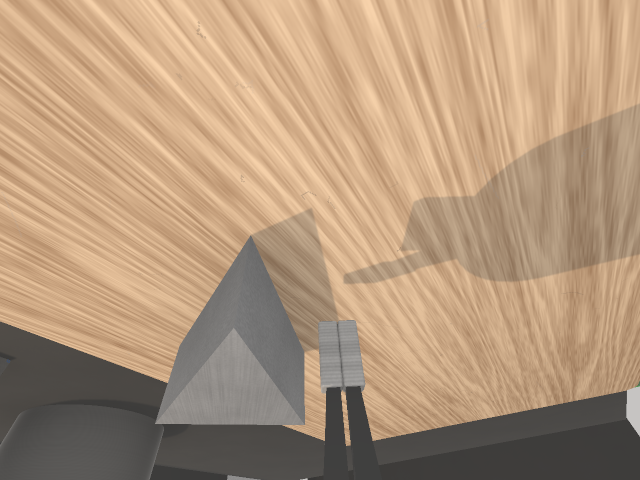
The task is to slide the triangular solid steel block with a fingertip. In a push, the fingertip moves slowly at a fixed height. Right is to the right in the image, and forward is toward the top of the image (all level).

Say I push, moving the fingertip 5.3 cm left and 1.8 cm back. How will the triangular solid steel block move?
It slides, and turns counterclockwise by about 30° (seen from above).

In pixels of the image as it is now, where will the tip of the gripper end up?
(219, 349)

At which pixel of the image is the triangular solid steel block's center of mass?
(240, 357)

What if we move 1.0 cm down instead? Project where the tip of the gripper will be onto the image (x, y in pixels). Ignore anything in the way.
(334, 303)

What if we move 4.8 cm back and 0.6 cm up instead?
(334, 383)
